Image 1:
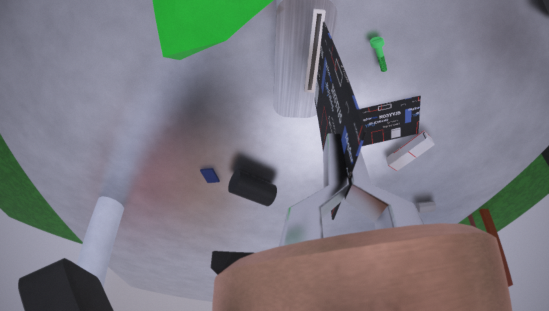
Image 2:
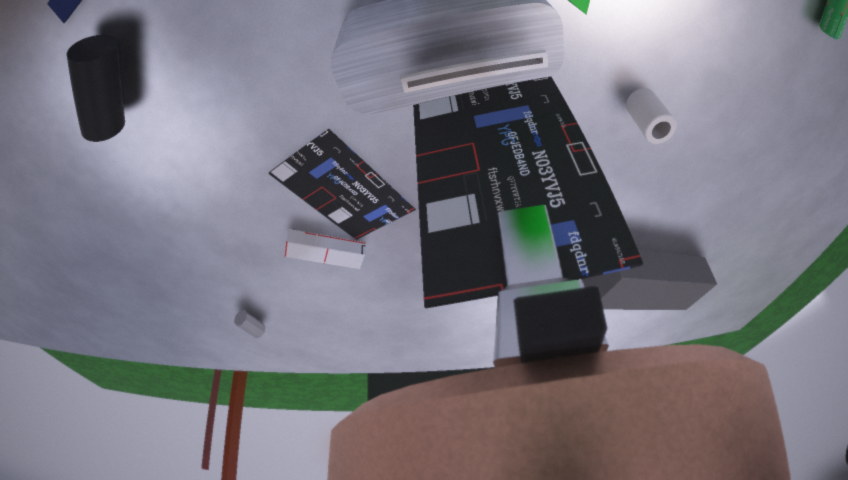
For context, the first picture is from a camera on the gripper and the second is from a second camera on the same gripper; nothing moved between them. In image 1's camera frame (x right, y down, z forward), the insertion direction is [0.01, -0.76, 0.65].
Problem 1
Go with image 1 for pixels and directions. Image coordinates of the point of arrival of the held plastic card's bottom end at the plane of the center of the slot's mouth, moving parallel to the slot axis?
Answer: (316, 53)
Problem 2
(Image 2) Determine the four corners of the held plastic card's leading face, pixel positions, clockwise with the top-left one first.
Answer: (416, 103), (547, 76), (547, 78), (417, 105)
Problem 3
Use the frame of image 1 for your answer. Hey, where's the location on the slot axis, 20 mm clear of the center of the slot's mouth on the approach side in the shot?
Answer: (318, 70)
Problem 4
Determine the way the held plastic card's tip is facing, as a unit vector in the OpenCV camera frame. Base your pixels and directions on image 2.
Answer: [-0.05, -0.79, 0.61]
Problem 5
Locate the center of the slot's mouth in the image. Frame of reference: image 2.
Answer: (475, 71)
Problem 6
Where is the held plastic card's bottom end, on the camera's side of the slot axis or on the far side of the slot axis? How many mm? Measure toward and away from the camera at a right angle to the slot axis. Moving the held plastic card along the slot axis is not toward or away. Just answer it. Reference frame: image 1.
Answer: 0.0 mm
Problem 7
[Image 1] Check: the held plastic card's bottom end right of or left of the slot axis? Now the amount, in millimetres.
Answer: 1.6 mm right
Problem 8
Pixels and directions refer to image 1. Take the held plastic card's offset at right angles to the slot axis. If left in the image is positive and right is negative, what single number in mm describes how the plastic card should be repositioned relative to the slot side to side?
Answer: +1.6 mm
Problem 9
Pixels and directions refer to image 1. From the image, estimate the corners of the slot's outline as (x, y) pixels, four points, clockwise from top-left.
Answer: (317, 13), (321, 13), (311, 90), (307, 89)
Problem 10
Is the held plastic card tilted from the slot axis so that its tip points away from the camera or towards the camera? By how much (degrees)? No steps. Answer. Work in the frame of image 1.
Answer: 0.0°
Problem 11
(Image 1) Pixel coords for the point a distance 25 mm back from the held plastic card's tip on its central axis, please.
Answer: (325, 87)
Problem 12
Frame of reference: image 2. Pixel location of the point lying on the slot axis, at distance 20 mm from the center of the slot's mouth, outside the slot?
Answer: (483, 96)
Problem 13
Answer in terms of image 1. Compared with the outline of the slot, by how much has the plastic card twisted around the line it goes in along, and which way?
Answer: Anticlockwise, 1.8°.
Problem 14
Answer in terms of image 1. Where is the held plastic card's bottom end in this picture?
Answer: (319, 63)
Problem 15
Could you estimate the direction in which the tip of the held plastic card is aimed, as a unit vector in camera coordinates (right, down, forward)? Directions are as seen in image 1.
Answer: [0.01, -0.76, 0.65]
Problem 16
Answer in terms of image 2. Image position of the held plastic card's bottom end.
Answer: (482, 89)
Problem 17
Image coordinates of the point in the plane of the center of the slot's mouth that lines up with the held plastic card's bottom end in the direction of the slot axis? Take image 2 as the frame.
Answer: (477, 73)
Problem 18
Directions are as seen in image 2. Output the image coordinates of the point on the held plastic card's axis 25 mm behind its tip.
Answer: (494, 128)
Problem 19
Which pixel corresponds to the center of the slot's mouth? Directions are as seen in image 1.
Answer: (314, 54)
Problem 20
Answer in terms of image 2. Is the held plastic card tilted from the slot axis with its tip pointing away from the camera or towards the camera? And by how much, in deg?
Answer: 0.0°
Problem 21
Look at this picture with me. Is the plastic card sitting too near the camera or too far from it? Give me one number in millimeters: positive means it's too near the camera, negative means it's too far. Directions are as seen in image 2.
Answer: -1.5 mm
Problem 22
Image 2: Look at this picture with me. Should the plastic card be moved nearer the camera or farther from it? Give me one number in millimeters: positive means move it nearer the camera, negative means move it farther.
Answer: +1.5 mm
